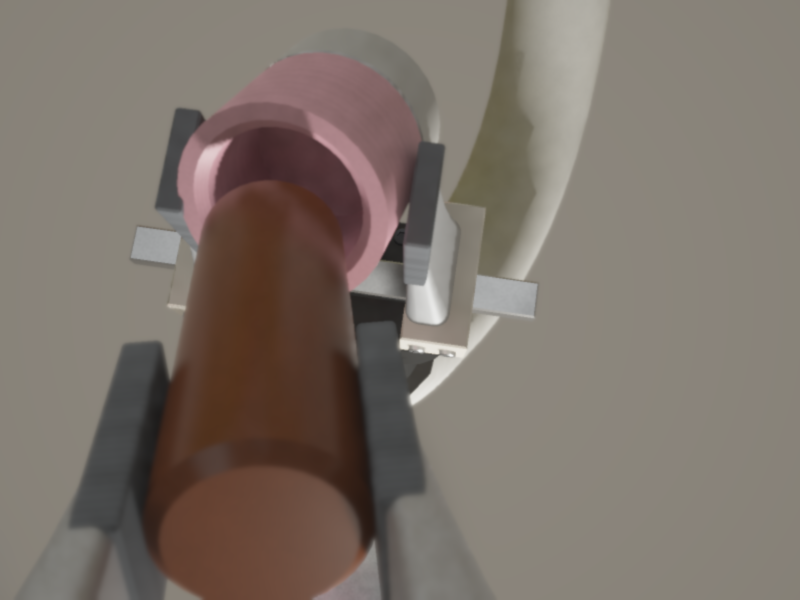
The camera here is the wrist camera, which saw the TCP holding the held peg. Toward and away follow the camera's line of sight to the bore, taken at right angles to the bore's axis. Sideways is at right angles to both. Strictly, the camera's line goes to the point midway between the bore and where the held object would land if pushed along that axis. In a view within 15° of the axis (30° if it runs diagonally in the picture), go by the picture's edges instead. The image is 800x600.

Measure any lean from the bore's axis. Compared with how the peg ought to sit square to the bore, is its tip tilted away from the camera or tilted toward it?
Away from the camera
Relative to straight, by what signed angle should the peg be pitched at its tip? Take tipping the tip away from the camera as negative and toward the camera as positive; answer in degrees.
+15°
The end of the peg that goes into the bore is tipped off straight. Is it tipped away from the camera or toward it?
away
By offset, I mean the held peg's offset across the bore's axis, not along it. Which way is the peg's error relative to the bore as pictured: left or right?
Right
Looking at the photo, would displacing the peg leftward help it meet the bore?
Yes
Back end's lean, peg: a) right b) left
a
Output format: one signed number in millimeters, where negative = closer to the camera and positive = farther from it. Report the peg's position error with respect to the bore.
3.2
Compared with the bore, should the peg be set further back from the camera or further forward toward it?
Further forward
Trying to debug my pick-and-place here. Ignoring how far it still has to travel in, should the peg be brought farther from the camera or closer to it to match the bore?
Closer
